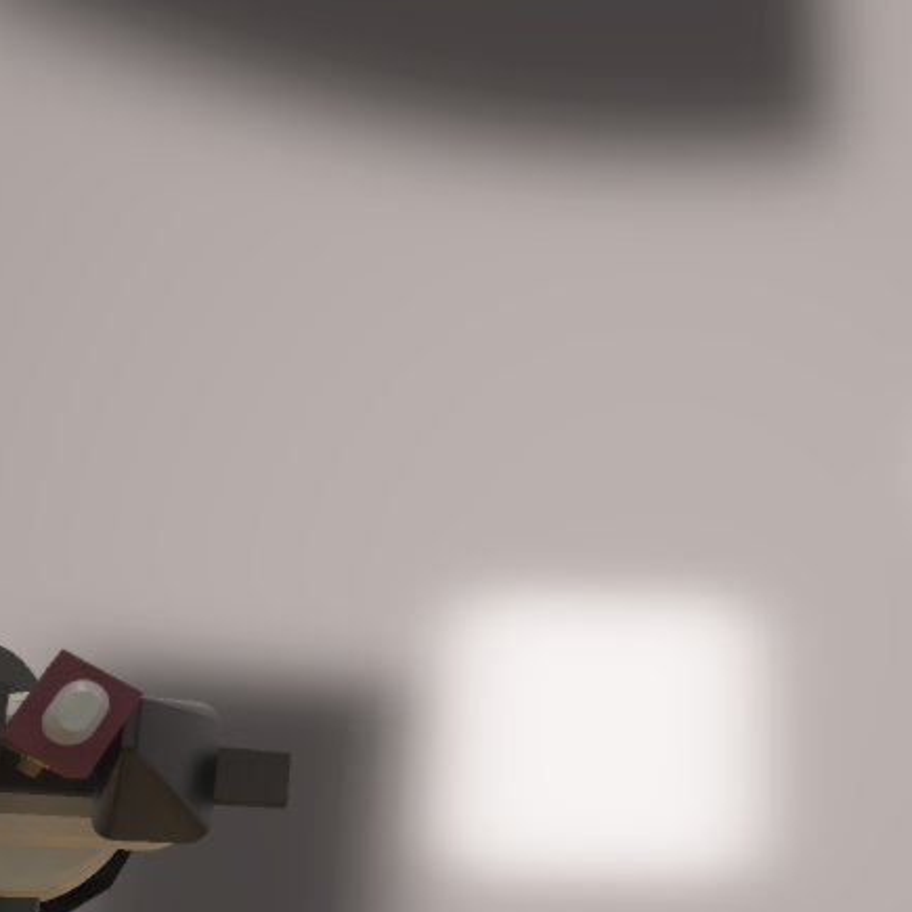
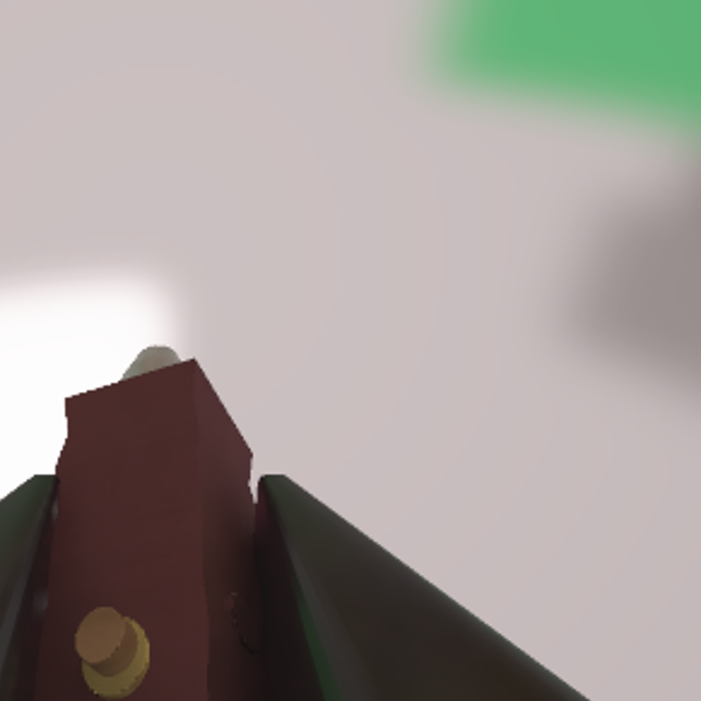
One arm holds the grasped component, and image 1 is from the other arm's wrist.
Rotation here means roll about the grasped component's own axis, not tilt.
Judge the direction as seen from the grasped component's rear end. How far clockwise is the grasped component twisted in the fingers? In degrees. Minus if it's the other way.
-24

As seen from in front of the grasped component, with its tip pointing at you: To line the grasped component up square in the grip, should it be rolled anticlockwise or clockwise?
Anticlockwise

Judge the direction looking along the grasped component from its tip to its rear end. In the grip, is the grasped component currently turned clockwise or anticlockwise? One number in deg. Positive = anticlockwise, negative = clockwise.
-24

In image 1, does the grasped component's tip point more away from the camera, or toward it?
Toward

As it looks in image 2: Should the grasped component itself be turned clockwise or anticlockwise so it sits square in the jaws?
Clockwise
